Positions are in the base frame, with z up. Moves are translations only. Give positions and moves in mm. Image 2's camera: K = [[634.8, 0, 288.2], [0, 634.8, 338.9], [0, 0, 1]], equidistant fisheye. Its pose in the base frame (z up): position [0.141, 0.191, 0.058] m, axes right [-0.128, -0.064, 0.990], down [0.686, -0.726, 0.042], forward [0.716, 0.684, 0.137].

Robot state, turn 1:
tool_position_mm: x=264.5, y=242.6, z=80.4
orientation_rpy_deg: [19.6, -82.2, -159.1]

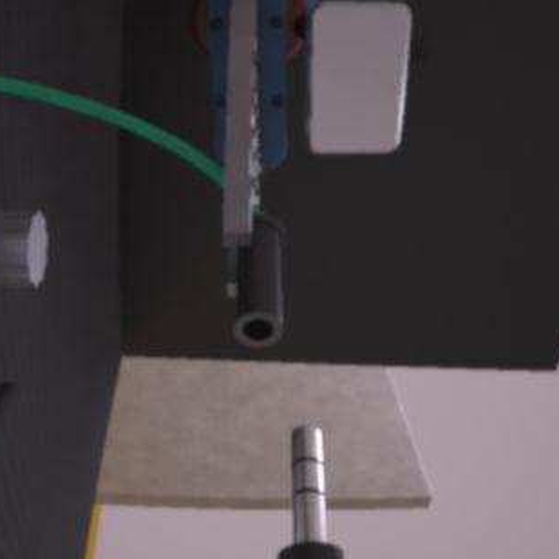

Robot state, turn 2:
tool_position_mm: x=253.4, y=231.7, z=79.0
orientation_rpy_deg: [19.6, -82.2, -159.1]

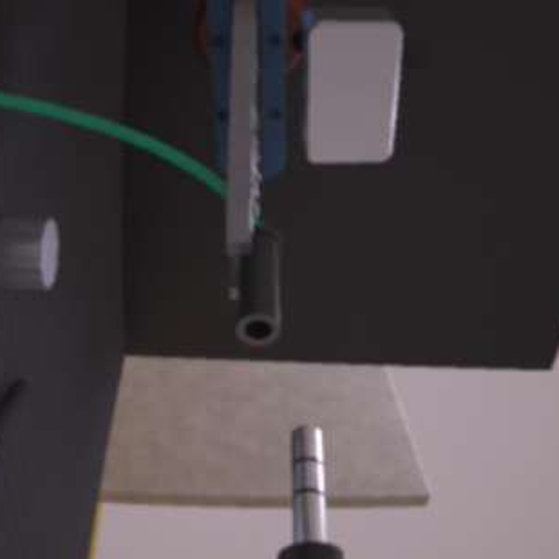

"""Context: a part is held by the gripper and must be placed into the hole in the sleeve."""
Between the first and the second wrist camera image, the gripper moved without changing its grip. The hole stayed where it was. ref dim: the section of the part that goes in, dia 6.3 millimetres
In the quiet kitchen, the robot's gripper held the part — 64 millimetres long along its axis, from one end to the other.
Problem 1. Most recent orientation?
[19.6, -82.2, -159.1]
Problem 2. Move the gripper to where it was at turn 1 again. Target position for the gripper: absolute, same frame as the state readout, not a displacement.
x=264.5, y=242.6, z=80.4
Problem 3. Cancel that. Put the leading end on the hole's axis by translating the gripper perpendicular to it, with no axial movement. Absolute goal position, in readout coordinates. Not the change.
x=247.4, y=232.0, z=68.4
